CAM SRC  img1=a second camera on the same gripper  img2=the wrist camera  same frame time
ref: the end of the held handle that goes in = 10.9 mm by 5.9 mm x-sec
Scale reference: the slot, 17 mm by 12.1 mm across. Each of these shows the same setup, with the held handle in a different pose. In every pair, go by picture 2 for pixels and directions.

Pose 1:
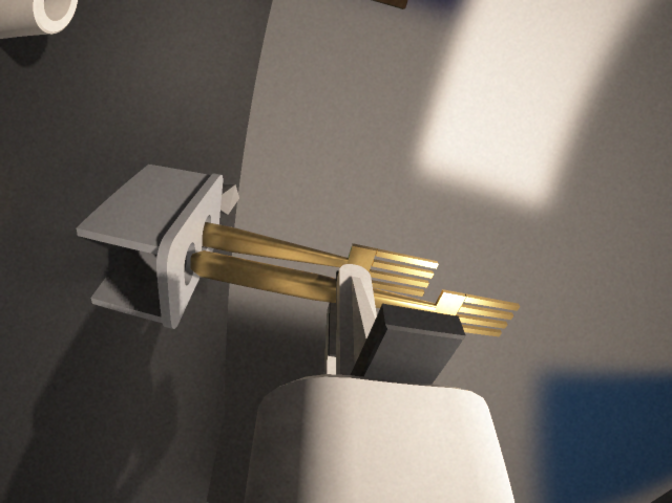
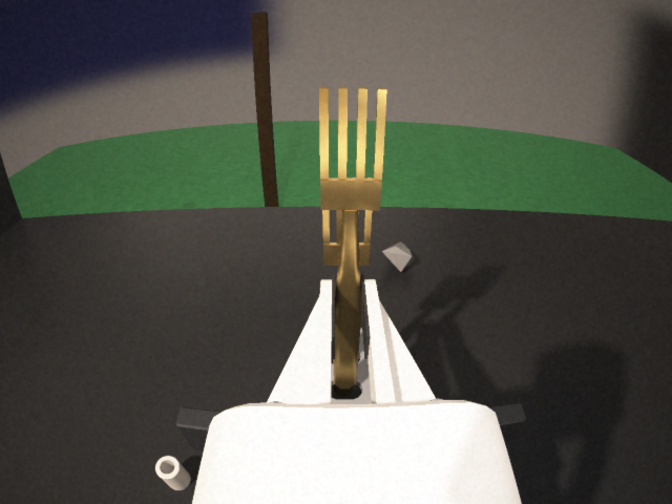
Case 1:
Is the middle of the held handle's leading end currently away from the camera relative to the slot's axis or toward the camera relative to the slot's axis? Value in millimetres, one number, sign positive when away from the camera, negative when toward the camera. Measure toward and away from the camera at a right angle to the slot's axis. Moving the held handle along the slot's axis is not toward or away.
1.8
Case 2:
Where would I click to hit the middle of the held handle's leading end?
(344, 386)
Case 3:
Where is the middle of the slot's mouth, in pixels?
(344, 389)

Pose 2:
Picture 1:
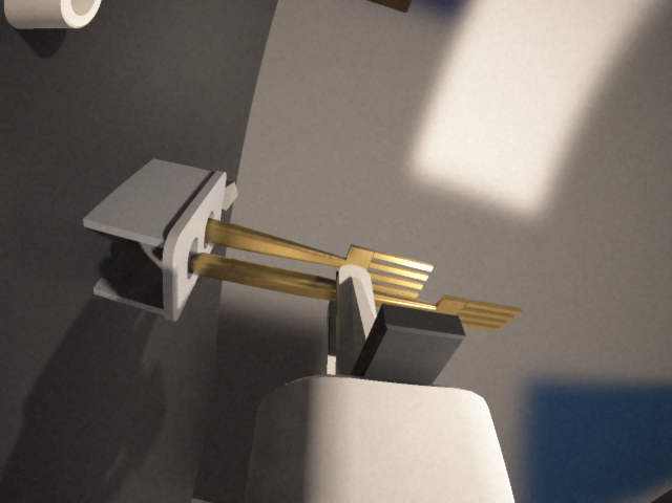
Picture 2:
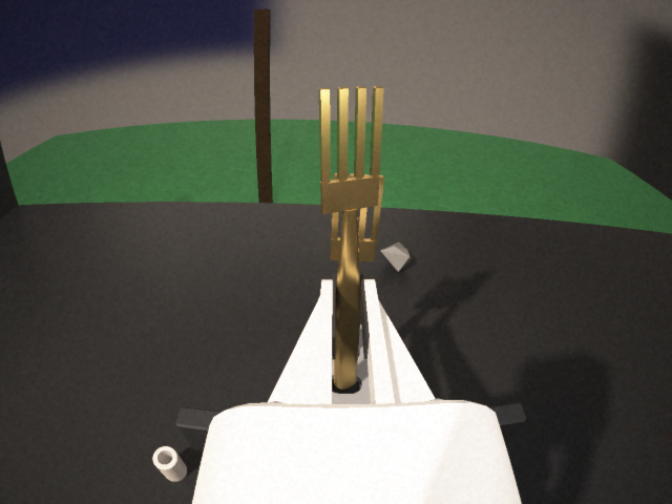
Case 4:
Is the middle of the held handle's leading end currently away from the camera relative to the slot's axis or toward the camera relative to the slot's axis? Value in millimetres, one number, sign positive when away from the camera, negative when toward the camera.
-1.8
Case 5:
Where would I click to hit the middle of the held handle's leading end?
(345, 386)
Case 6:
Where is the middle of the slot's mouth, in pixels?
(344, 383)

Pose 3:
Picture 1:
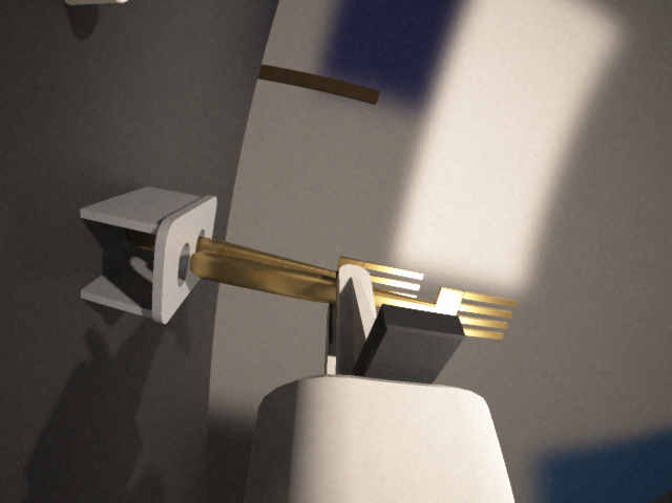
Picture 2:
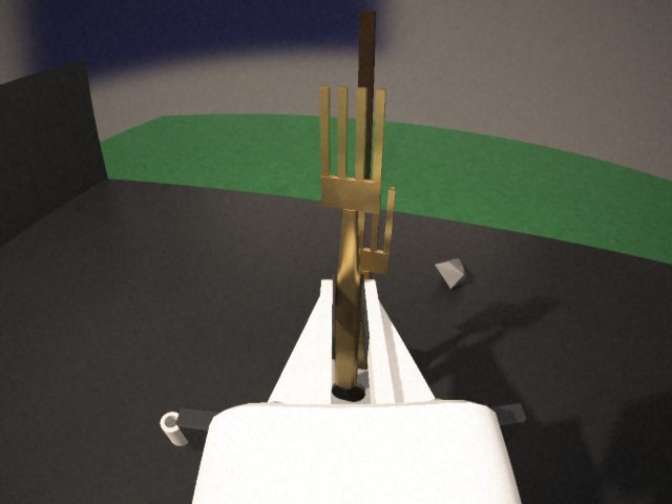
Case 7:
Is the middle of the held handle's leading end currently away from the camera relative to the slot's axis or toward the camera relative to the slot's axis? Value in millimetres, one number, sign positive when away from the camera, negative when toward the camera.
0.5
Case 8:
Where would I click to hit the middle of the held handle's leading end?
(345, 386)
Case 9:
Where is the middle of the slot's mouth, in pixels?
(348, 390)
